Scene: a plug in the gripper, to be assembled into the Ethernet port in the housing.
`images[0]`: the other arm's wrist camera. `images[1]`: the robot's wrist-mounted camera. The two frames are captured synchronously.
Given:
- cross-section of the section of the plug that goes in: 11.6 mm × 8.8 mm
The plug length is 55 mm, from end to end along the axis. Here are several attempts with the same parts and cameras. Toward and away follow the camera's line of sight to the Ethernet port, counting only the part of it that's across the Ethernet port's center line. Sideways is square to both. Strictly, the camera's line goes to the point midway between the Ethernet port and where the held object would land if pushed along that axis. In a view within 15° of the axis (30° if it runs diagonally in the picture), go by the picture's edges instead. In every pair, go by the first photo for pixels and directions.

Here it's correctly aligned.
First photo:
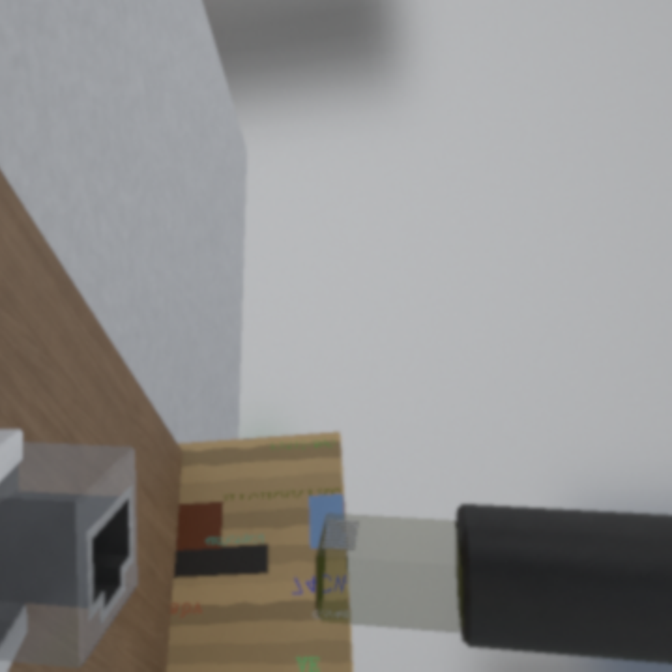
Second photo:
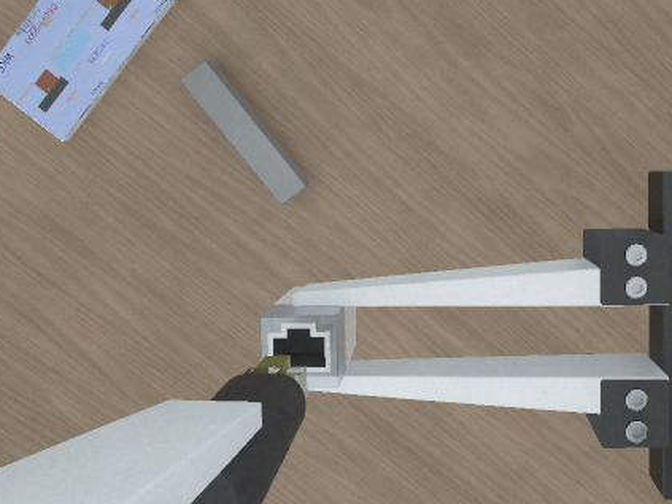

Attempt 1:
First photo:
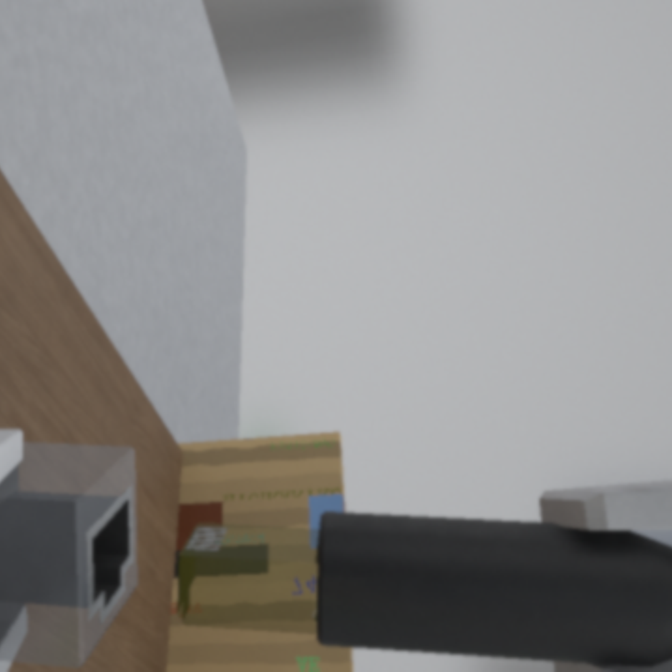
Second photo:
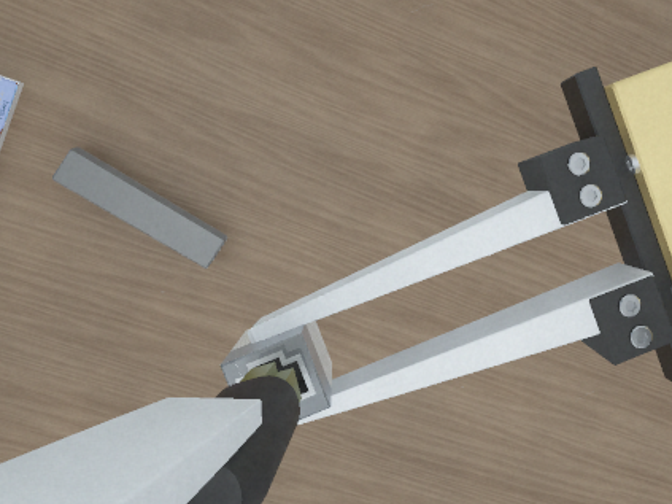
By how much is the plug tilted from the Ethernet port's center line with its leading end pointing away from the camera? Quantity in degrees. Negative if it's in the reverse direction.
-4
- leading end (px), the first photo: (187, 567)
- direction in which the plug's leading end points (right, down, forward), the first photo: [-0.99, -0.01, 0.11]
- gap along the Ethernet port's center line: 9.1 mm

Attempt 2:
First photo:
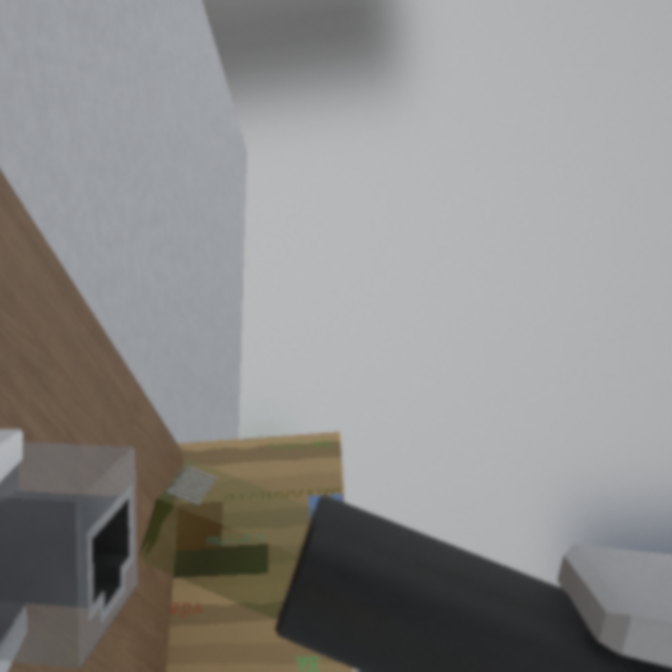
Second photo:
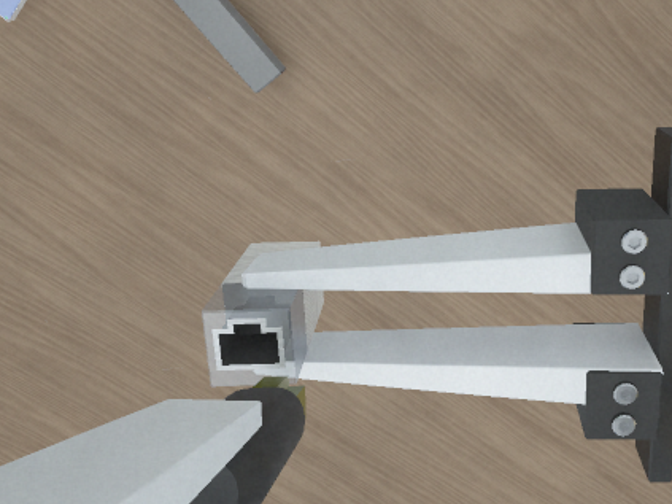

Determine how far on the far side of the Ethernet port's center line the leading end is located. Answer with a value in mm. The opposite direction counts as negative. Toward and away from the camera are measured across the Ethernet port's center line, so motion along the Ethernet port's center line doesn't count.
-9.7
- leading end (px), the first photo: (164, 505)
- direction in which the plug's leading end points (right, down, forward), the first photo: [-0.93, -0.32, 0.17]
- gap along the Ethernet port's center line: 8.6 mm

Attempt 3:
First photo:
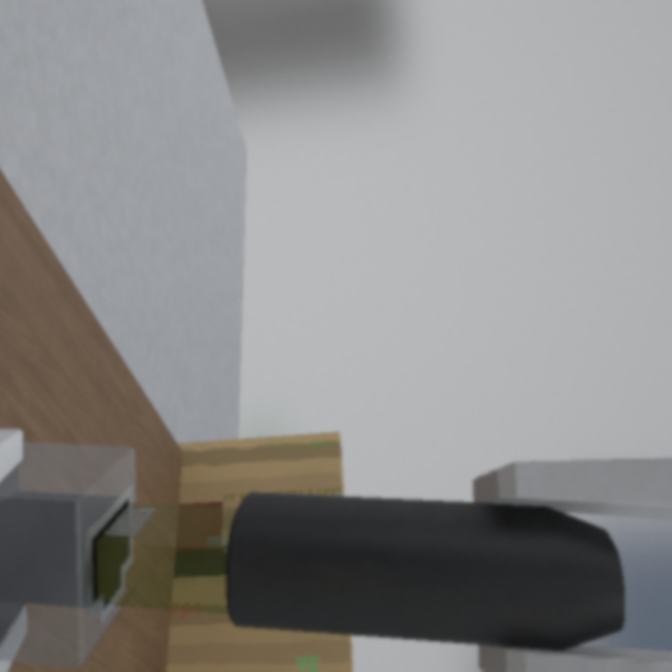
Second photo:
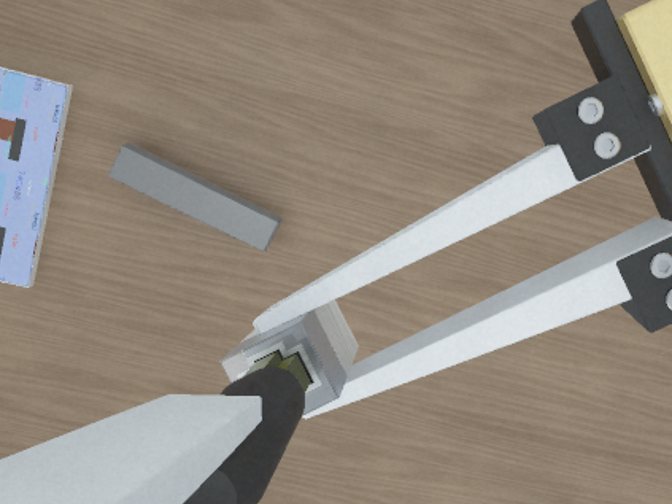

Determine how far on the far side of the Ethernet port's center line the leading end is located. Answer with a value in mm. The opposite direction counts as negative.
0.1
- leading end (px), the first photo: (113, 548)
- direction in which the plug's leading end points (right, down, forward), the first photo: [-0.98, 0.01, 0.18]
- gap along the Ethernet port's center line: 0.2 mm

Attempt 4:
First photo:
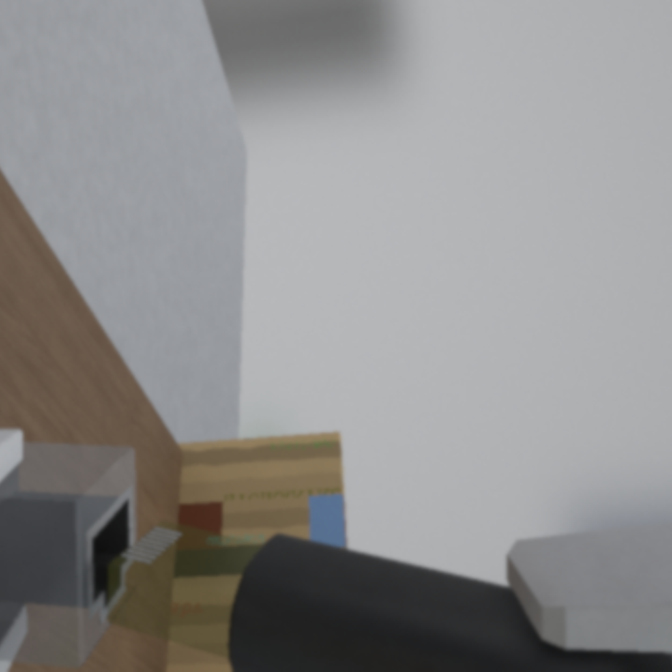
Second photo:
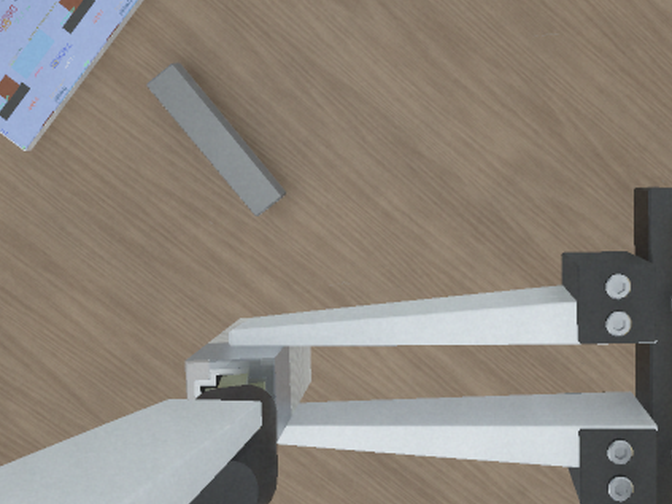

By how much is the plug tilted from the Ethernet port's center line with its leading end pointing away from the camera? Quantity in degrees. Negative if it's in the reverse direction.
9

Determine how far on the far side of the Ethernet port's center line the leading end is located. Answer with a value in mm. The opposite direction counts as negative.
-1.4
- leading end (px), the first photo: (134, 568)
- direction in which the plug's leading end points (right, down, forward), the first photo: [-0.93, -0.08, 0.37]
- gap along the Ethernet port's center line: 3.4 mm

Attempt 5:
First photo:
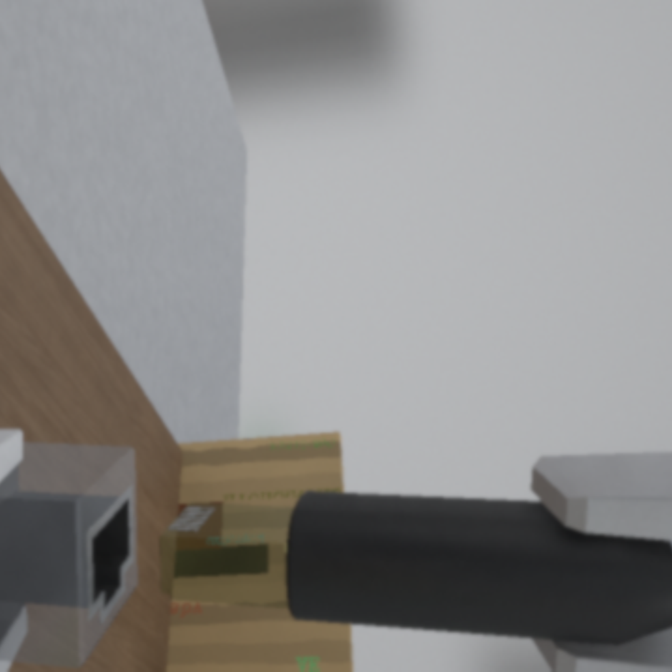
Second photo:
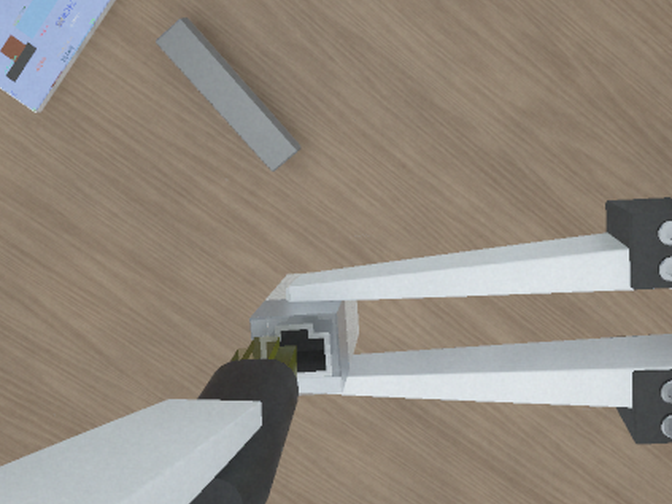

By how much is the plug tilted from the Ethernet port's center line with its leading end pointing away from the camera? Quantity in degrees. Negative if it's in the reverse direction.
3

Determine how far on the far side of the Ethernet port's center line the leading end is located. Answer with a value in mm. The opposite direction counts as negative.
4.7
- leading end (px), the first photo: (175, 545)
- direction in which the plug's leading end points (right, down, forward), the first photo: [-0.98, 0.03, 0.22]
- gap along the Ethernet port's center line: 6.3 mm
